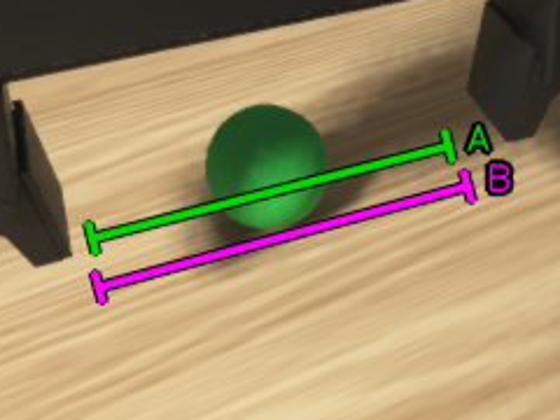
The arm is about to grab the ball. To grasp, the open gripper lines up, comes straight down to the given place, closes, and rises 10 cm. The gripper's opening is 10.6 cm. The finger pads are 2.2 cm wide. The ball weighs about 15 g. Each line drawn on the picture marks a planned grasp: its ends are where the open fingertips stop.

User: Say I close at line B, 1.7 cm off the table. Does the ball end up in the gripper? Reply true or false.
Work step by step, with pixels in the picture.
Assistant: Open fingertips: [98, 287] and [467, 186]
Way in: clear.
The fingers overlap it by 1.1 cm from their tips.
They meet a corner or a slope.
That's too steep for friction to hold.
Answer: false
